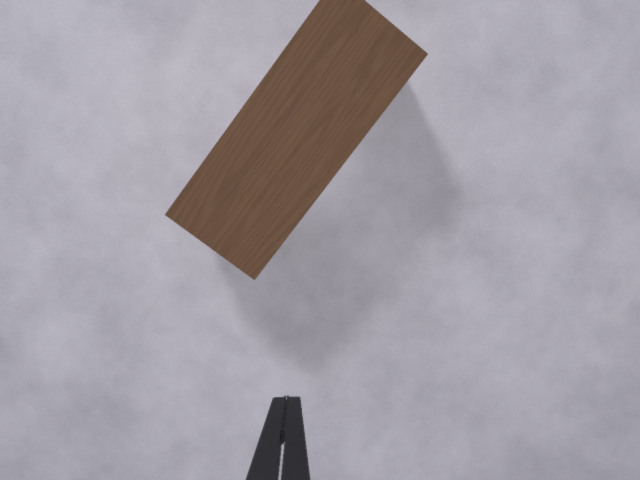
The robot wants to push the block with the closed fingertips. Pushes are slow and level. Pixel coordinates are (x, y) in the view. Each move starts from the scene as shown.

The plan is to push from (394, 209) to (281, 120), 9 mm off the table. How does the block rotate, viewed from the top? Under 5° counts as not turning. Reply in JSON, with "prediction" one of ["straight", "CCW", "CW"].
{"prediction": "CCW"}

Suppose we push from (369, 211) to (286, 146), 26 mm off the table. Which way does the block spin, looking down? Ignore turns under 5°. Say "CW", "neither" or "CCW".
CW

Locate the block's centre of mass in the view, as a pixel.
(295, 138)
